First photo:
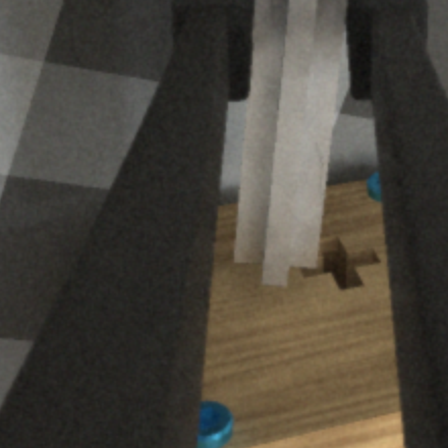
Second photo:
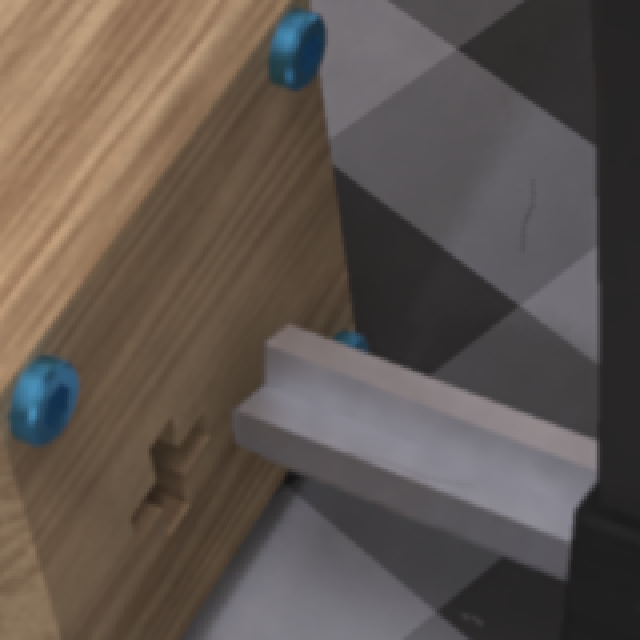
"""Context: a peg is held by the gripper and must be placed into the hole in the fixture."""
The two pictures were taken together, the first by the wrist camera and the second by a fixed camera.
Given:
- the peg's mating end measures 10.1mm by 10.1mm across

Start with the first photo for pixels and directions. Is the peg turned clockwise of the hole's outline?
Yes.
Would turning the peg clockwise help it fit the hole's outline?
No.
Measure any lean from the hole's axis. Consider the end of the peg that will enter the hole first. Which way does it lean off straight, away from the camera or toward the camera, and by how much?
Away from the camera, 2°
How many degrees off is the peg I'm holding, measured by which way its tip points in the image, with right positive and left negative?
-5°
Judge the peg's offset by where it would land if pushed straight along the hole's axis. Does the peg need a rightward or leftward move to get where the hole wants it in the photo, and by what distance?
Rightward, 8.1 mm
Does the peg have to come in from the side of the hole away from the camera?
No
